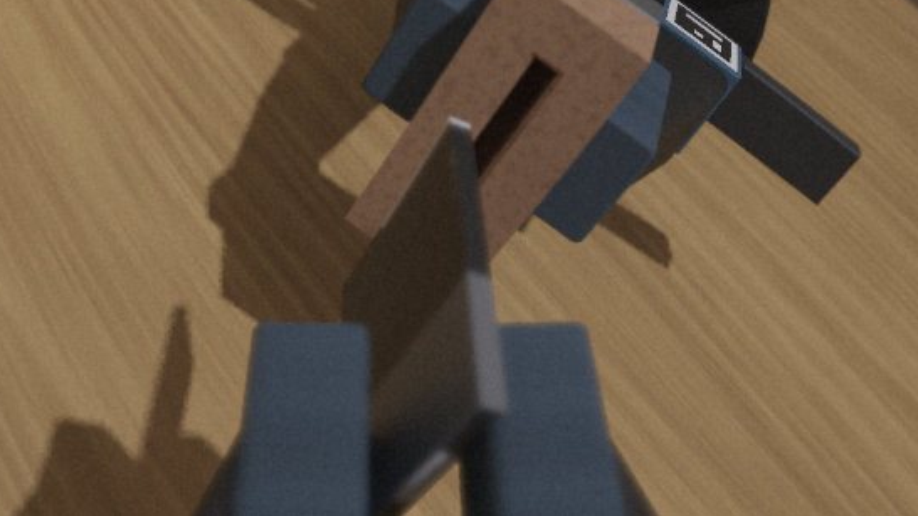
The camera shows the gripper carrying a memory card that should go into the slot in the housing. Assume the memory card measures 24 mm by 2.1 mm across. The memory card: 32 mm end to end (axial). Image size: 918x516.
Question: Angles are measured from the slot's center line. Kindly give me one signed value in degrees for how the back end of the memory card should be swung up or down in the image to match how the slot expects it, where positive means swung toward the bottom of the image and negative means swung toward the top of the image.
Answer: -12°
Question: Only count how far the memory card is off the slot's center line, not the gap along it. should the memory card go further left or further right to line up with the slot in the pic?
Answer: further right
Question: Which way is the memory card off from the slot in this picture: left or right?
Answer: left
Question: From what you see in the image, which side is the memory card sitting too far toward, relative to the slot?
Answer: The left
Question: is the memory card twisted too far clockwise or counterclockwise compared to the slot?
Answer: counterclockwise
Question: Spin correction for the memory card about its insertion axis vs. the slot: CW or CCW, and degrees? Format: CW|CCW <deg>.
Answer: CW 3
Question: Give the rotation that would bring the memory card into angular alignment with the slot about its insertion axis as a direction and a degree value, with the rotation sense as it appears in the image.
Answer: clockwise 3 deg
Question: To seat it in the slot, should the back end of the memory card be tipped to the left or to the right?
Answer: left
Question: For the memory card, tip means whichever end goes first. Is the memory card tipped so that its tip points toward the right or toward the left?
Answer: Its tip points toward the left.
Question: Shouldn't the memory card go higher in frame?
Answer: No
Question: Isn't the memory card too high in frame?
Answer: Yes
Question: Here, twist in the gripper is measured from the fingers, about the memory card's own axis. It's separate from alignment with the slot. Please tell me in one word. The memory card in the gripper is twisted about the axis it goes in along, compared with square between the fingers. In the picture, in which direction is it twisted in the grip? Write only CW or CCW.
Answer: CW
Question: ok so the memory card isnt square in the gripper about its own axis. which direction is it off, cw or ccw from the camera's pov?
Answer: cw
